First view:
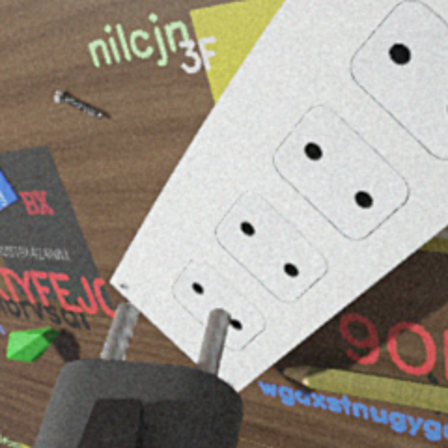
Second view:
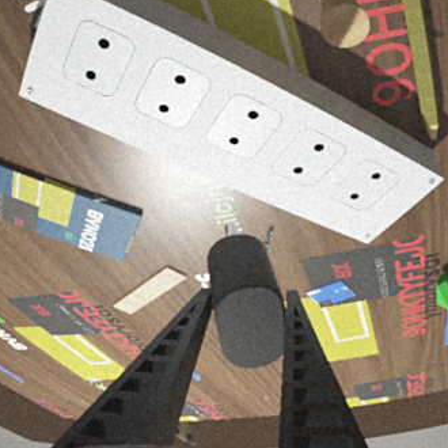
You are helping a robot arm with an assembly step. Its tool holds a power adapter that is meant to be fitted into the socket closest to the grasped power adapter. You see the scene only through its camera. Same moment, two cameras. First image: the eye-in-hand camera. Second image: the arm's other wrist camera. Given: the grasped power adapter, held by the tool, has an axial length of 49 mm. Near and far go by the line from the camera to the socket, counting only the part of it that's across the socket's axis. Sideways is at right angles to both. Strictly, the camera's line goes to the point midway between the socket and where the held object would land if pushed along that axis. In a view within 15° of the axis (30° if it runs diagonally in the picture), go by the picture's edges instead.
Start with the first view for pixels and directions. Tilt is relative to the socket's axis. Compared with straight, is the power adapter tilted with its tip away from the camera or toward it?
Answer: It's tilted with its tip away from the camera.
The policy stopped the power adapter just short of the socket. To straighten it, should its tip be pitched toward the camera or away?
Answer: Its tip should be pitched toward the camera.
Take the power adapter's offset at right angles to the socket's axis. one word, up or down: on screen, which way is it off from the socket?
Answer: up
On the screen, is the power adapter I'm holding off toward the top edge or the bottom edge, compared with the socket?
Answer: top
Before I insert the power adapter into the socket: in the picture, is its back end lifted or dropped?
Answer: Dropped
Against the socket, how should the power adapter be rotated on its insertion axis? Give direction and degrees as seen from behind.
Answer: Clockwise 34°
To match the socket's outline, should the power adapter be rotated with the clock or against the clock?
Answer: with
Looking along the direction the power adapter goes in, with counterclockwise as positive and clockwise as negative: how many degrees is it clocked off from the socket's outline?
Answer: 34°
